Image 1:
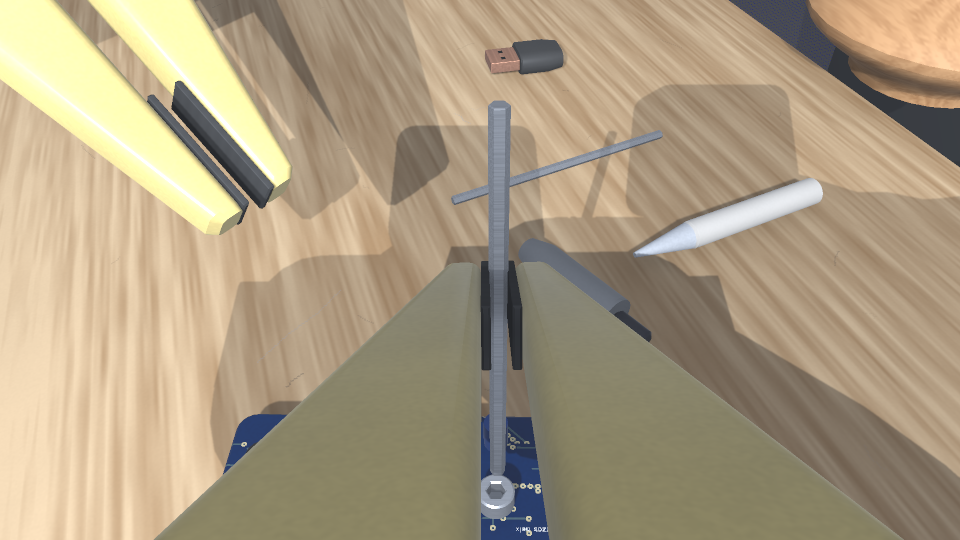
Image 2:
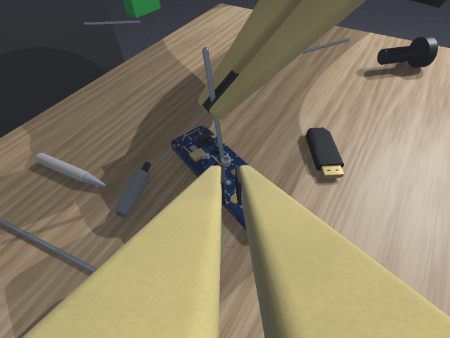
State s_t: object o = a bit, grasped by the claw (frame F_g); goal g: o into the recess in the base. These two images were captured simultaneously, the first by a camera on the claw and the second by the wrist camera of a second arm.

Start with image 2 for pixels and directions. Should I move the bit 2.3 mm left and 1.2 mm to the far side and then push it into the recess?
No. That move goes the wrong way. Swing the bit's rear end 4° right and 3° to the far side, pivoting on its leading end. Move the bit 2.3 mm right and 1.2 mm to the far side. Then slide it straight in.
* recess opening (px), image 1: x=495, y=490
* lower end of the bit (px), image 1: x=497, y=470
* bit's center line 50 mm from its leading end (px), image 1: x=498, y=290
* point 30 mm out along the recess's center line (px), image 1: x=496, y=405
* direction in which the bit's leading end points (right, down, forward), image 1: [0.01, 0.77, 0.63]
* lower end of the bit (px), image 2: x=222, y=157
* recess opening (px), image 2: x=225, y=158
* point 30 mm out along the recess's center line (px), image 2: x=224, y=128
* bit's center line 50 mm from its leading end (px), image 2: x=213, y=102
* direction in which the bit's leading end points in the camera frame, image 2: [0.10, 0.61, 0.79]
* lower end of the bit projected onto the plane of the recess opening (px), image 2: x=222, y=160
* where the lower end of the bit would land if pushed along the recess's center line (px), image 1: x=497, y=479
